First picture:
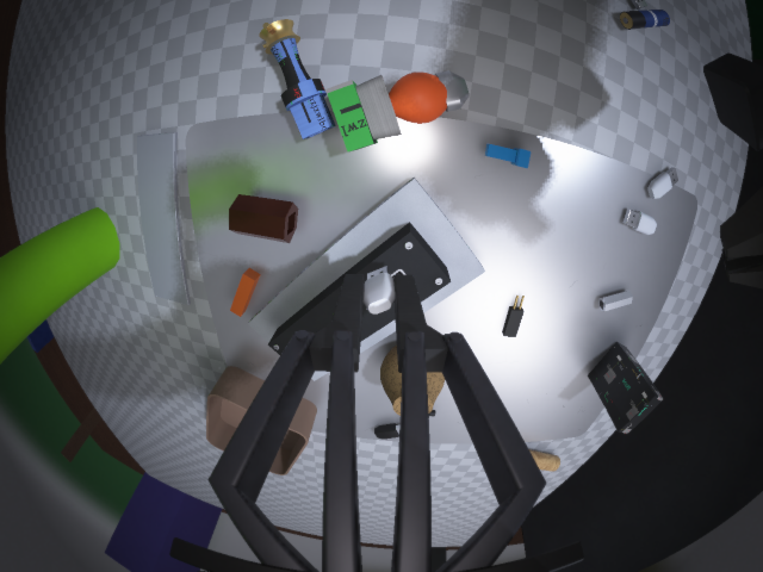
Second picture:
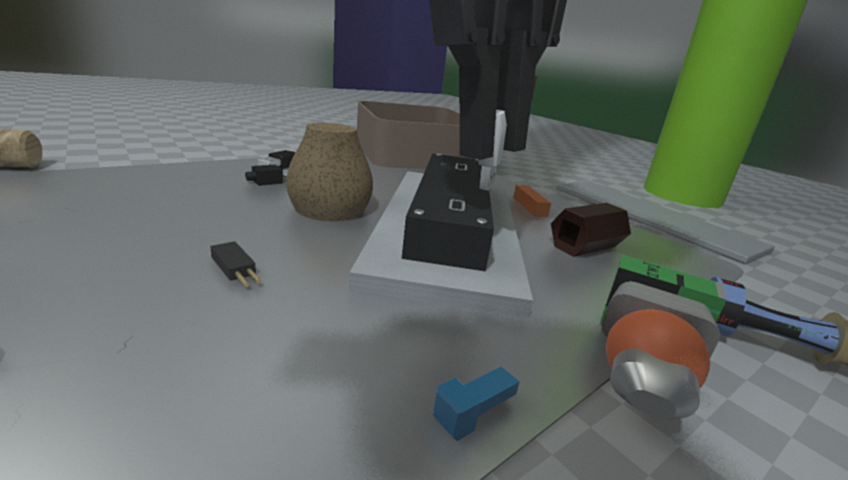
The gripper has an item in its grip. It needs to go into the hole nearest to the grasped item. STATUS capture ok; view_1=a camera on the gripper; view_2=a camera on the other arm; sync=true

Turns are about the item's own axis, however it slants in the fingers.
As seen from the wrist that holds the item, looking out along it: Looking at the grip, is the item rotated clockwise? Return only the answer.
no
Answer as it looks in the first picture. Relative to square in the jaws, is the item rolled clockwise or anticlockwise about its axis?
anticlockwise
